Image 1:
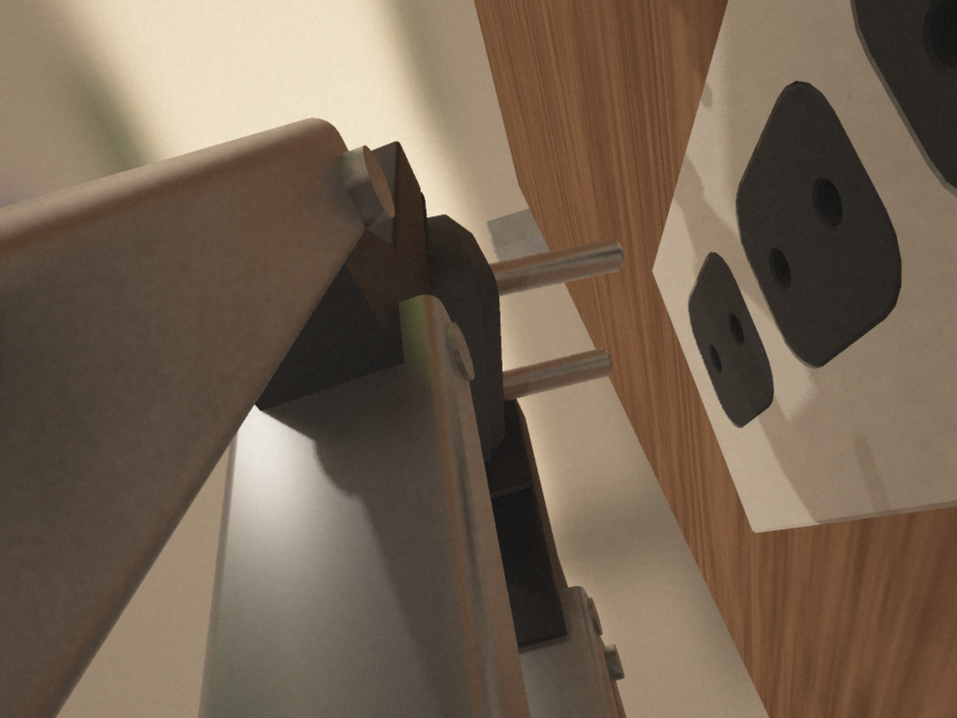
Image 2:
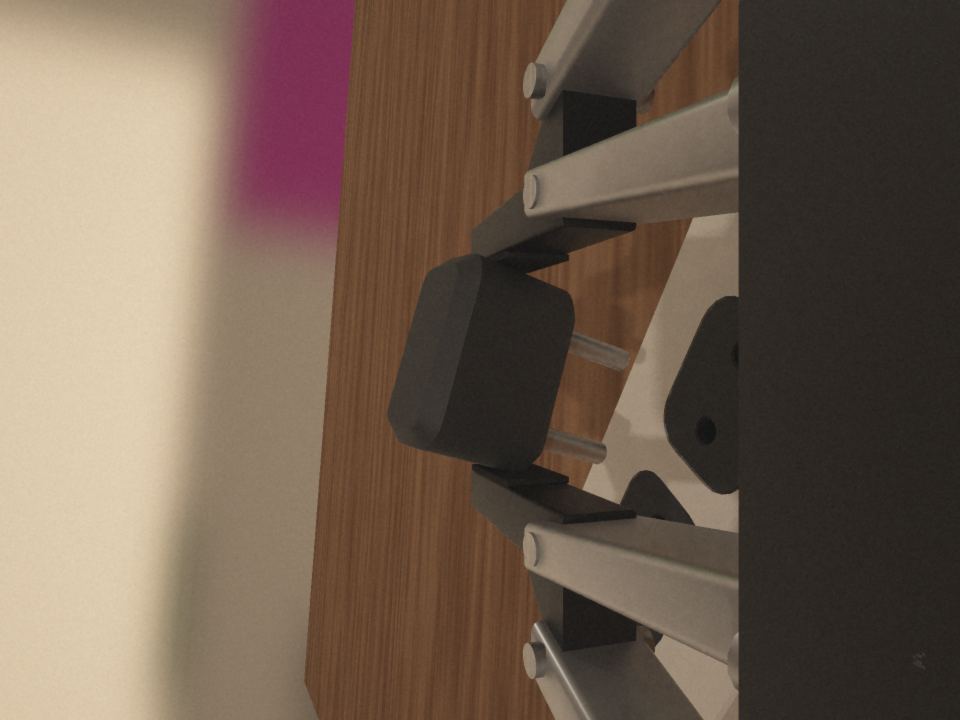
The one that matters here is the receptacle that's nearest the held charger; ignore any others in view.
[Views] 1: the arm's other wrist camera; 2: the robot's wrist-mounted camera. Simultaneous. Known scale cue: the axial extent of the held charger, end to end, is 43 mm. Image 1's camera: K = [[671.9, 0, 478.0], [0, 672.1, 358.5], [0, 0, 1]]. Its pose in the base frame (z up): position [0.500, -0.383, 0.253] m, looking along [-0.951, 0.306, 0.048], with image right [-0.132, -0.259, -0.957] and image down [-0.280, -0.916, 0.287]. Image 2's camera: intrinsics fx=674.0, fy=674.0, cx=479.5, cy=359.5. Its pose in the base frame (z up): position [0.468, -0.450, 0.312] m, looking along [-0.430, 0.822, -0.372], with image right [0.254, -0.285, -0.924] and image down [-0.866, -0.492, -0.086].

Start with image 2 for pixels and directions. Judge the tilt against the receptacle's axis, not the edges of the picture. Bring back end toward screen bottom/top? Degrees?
Toward screen bottom, 11°
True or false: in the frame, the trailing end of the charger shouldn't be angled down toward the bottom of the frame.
False
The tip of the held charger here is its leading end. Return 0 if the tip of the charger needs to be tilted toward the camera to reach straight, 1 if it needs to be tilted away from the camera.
0
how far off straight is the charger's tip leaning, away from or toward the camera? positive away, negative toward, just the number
+7°
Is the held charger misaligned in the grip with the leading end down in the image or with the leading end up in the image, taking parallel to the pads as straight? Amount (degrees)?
down, 16 degrees
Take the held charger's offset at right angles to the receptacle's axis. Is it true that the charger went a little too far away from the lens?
Yes
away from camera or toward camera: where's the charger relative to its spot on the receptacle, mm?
away from camera, 2 mm
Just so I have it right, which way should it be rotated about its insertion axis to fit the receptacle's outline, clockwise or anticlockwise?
Clockwise
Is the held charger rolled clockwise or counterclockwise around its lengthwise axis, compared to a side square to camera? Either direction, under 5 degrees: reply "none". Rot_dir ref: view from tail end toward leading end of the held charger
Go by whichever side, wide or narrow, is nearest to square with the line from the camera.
counterclockwise
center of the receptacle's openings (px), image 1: (800, 239)
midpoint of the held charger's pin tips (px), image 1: (612, 311)
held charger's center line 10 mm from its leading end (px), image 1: (545, 326)
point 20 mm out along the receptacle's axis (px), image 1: (654, 284)
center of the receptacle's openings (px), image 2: (723, 394)
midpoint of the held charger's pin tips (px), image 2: (612, 407)
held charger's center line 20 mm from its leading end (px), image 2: (530, 380)
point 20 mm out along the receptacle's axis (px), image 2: (643, 387)
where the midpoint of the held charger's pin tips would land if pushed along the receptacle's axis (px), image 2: (714, 414)
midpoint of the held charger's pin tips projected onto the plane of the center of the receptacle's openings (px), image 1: (790, 257)
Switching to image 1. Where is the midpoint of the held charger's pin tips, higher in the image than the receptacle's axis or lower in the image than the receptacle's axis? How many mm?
lower, 2 mm
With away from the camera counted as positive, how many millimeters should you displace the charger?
-4 mm
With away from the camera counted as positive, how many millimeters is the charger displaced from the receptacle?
4 mm
